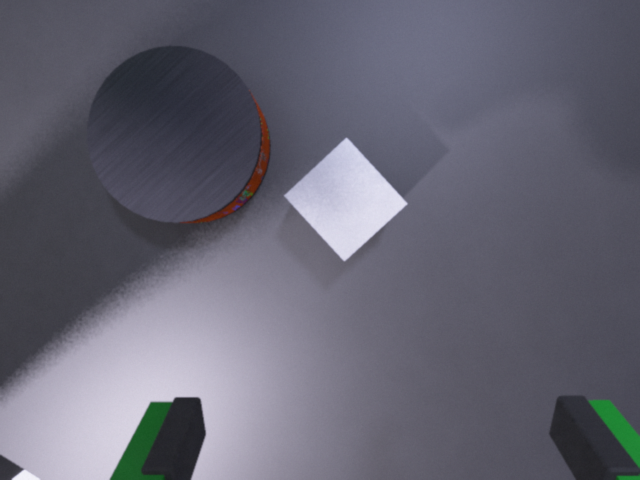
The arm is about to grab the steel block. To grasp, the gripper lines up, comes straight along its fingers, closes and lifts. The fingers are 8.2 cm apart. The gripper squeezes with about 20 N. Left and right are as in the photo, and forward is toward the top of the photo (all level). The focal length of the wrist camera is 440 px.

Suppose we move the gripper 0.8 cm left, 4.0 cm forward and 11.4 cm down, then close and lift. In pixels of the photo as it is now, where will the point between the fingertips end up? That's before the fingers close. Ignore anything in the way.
(336, 235)

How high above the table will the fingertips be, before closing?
3.0 cm

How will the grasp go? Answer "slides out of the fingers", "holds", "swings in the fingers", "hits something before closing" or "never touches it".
slides out of the fingers

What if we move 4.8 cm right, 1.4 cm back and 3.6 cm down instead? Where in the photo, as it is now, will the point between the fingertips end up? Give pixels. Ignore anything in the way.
(517, 409)

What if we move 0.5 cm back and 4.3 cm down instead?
(363, 376)

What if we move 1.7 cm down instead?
(369, 388)
